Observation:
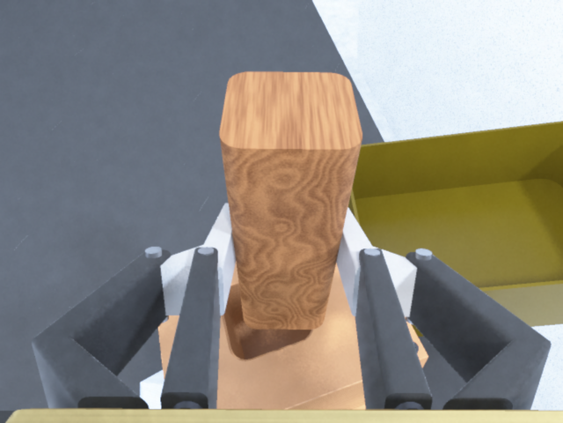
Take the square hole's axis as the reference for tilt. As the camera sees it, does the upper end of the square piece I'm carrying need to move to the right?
No
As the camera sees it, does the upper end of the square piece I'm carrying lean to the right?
Yes
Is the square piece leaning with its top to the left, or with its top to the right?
Top to the right
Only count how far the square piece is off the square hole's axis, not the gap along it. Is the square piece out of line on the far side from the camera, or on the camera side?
On the far side from the camera, 0.9 mm.
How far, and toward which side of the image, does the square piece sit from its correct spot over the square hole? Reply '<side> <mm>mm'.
right 11.8mm
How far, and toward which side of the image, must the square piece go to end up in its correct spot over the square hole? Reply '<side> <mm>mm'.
left 11.8mm
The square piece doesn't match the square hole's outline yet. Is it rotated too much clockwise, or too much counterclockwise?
It's rotated too much clockwise.
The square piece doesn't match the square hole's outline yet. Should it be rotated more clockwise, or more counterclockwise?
It should be rotated more counterclockwise.
